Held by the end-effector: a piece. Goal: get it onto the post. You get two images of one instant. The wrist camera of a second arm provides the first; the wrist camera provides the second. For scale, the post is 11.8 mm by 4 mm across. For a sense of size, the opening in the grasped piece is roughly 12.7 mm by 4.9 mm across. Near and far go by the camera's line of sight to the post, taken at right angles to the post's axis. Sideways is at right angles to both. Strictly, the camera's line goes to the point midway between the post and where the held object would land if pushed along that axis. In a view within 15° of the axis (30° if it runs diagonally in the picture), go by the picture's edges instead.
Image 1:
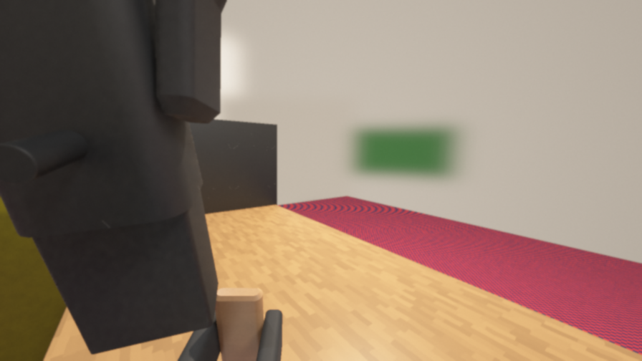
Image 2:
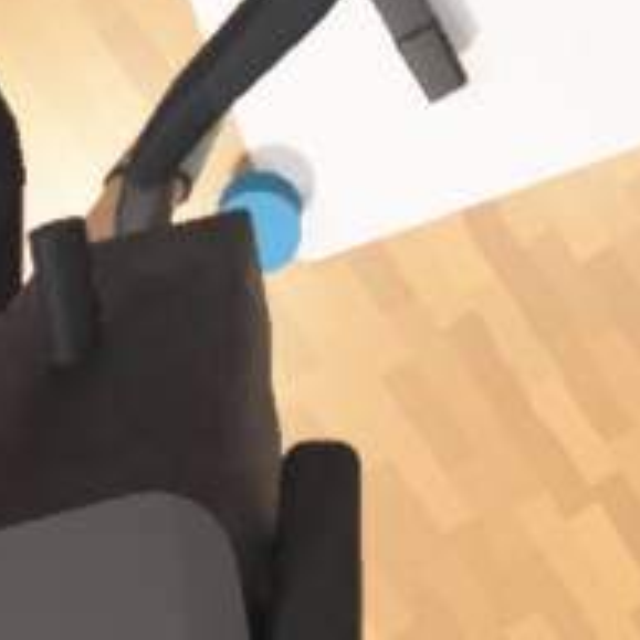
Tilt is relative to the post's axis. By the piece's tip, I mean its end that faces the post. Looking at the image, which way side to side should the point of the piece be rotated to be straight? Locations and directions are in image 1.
Left
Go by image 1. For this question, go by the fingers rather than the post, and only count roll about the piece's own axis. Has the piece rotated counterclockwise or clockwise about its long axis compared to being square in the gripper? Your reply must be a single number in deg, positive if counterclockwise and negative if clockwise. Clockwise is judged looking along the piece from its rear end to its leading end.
12
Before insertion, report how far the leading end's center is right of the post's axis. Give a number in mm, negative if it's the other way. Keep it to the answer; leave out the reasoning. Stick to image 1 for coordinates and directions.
-14.9
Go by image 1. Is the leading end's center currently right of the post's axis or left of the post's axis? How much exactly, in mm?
Left, 14.9 mm
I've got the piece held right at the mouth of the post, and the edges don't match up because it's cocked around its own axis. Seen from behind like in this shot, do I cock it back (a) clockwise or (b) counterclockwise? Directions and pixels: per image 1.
a
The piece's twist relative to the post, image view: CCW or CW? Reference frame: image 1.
CCW
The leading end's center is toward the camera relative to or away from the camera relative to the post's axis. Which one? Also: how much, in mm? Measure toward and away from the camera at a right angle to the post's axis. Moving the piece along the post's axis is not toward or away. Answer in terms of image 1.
Toward, 2.8 mm
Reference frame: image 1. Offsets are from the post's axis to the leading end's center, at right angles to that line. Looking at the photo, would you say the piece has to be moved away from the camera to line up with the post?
Yes
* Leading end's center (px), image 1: (164, 313)
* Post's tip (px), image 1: (238, 291)
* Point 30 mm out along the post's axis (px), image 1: (228, 175)
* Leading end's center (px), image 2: (157, 292)
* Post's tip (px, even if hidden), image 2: (29, 377)
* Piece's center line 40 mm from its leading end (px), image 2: (89, 526)
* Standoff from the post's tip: 3.7 mm
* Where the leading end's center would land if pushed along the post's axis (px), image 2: (162, 279)
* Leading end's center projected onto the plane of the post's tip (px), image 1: (167, 326)
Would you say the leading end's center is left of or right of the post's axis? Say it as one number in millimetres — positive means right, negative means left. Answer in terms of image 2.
6.9
